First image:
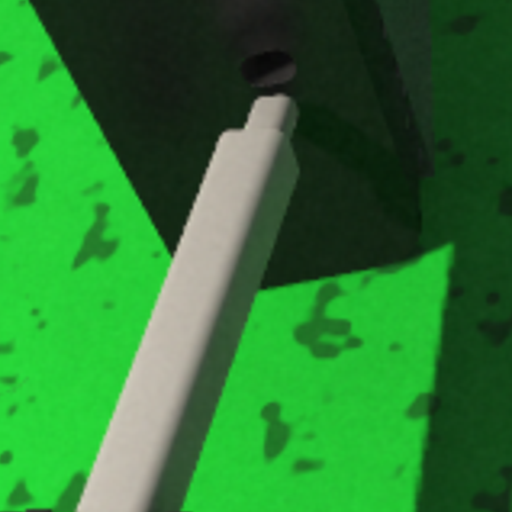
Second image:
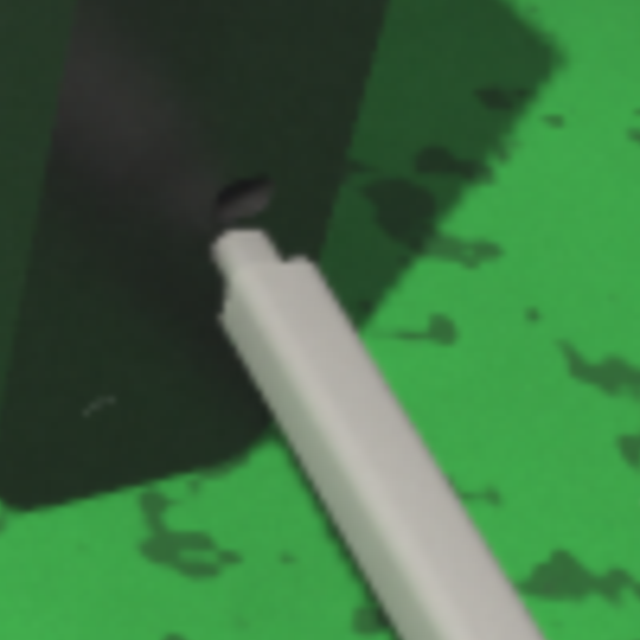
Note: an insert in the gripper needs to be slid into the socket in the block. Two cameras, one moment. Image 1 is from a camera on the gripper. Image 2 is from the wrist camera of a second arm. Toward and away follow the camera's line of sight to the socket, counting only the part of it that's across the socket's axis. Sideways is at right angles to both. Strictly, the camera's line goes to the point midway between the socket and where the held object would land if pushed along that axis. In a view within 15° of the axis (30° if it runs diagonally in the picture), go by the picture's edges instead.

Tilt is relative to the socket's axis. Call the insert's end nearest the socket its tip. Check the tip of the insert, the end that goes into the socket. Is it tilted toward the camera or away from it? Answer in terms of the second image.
Away from it
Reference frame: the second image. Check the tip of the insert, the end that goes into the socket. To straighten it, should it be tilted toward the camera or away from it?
Toward the camera
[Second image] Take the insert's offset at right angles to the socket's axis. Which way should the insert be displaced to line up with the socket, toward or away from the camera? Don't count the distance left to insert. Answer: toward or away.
toward
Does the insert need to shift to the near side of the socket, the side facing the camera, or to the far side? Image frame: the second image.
near
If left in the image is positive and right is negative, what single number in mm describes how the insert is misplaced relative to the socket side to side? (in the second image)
+2.8 mm
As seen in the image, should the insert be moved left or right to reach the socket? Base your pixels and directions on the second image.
Right
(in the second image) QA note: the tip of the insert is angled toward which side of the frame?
Right
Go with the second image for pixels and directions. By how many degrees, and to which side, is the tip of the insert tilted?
5° to the right
